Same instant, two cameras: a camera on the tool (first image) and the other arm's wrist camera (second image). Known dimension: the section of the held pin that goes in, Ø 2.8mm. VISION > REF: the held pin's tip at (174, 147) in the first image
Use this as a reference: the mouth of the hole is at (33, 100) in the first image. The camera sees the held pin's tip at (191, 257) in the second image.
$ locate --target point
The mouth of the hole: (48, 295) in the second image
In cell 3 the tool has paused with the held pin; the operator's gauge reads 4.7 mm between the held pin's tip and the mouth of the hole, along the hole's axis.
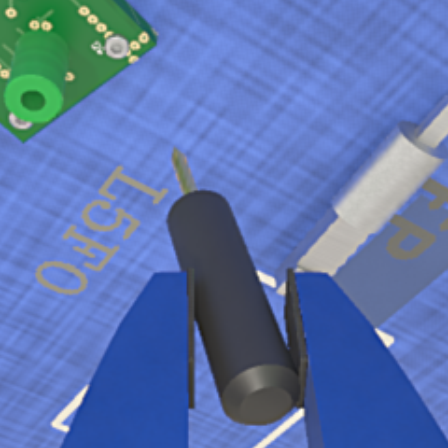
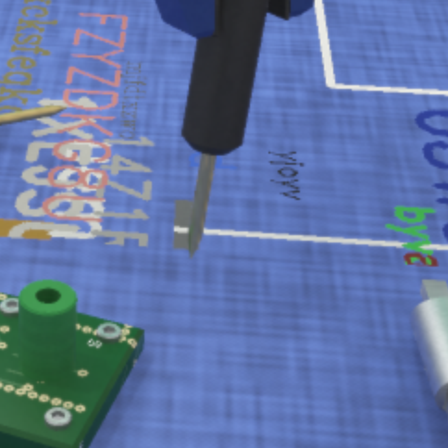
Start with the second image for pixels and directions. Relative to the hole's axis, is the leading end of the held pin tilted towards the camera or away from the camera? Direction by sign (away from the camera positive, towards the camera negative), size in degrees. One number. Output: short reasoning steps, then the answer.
If it were straight, the held pin would be seen about 55° from end-on
It's seen about 67° from end-on
Its tail end leans 67 - 55 = 12° away from the camera, so its leading end points towards the camera
=> -12
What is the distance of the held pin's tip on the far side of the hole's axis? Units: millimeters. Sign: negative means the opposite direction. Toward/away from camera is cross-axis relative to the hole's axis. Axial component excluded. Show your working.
The second image: leading end at (191, 257), hole at (48, 295)
The first image: leading end at (174, 147), hole at (33, 100)
Let g be the gap along the axis, d the offset away from the second image's camera, and s the offset to the right in the second image
s ≈ 25.8 mm
In the second image it looks 7.4 mm out along the axis: 0.8 g + 0.6 d - 0.04 s = 7.4
In the first image it looks 2.8 mm out along the axis: 0.58 g - 0.78 d + 0.24 s = 2.8
Solving: g = 4.7 mm, d = 7.8 mm
=> 7.8
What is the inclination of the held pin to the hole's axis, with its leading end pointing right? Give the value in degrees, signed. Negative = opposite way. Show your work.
Leading end at (191, 257)
30 mm back along its center line: (218, 103)
If it were straight, that would be at (202, 115)
The difference has a component of 16.3 px right
At about 5.75 px/mm, that's 16.3 / 5.75 = 2.8 mm
Its tail end leans asin(2.8 / 30) = 5° that way, so its leading end points left
=> -5
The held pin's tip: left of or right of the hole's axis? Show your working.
Leading end at (191, 257), hole at (48, 295)
Gap along the axis ≈ 4.7 mm
Pushed straight in, it lands at (189, 278)
Its miss has a component of 140.2 px right
Scale that way ≈ 5.44 px/mm
Offset = 140.2 / 5.44 = 25.8 mm
=> Right
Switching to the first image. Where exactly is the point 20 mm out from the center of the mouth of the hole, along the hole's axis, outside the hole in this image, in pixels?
(19, 168)
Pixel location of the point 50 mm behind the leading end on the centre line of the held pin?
(235, 319)
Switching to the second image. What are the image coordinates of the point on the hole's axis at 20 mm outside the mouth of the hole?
(49, 203)
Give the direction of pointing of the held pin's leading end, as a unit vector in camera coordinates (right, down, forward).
[-0.12, 0.93, 0.35]
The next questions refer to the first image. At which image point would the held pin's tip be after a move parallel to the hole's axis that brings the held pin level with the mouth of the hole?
(174, 132)
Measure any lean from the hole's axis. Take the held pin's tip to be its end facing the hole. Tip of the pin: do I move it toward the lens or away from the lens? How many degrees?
Toward the lens, 9°
